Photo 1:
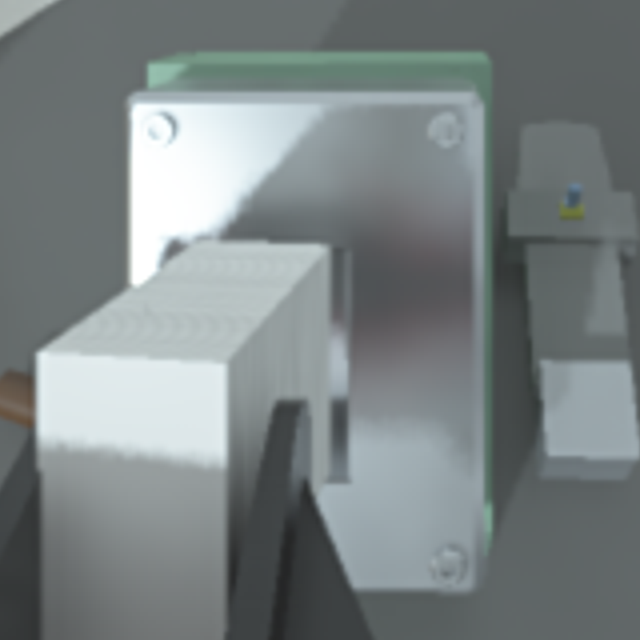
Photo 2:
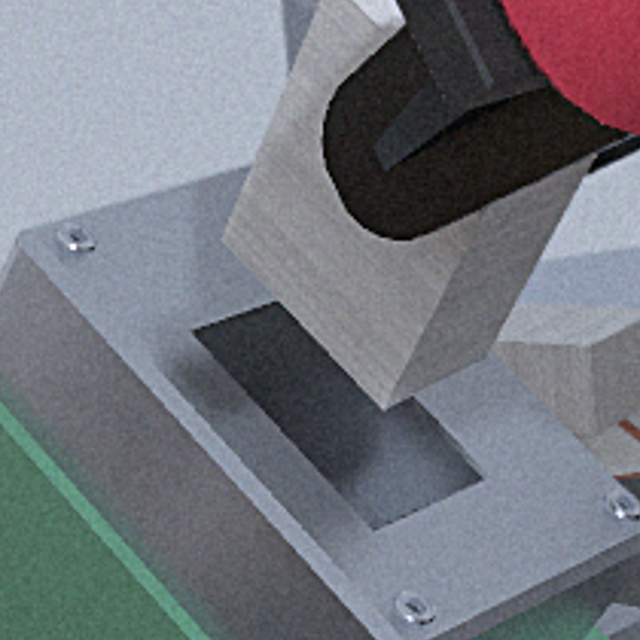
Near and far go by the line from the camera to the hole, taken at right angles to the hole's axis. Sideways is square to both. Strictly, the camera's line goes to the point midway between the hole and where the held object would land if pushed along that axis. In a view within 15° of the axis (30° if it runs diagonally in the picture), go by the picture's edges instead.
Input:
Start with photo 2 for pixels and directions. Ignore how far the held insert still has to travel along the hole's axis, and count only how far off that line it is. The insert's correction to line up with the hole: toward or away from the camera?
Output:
Toward
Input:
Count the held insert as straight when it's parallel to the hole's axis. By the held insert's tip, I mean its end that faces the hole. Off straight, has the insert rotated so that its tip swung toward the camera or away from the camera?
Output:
Away from the camera
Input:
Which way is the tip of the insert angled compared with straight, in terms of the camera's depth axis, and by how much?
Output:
Away from the camera, 6.6°
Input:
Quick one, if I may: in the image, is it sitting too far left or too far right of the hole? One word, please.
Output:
left
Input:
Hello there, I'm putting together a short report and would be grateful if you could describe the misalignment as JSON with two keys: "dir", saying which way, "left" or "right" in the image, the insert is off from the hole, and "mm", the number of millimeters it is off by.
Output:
{"dir": "left", "mm": 5.4}
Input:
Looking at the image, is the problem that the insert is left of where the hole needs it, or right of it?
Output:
It's left of it.
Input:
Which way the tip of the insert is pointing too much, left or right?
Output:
It points too much to the right.
